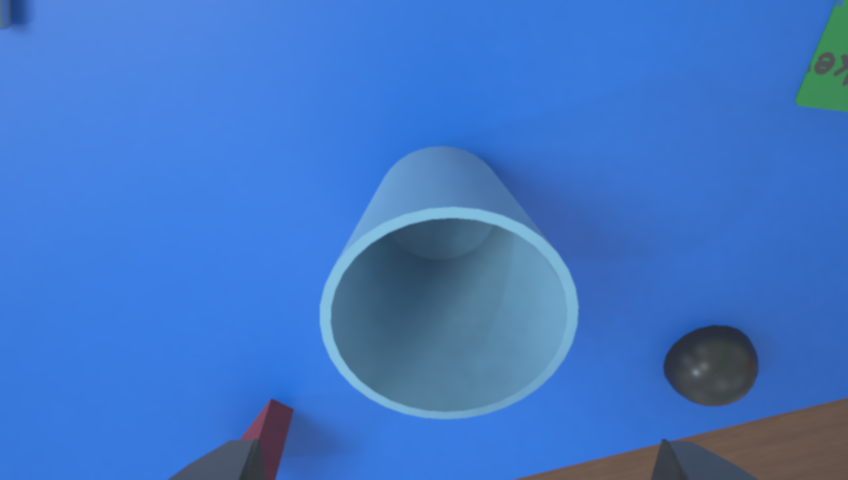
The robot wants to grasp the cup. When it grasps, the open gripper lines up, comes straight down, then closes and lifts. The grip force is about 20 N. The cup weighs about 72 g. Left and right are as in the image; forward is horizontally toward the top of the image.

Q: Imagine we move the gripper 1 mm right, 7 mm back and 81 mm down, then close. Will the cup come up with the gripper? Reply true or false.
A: true

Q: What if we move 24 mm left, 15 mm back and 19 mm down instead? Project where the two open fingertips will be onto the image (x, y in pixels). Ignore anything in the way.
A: (198, 443) and (532, 444)

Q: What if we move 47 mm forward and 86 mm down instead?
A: (307, 136) and (586, 139)

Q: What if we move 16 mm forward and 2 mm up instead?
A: (253, 412) and (675, 413)

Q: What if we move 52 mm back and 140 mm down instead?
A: (346, 301) and (531, 302)
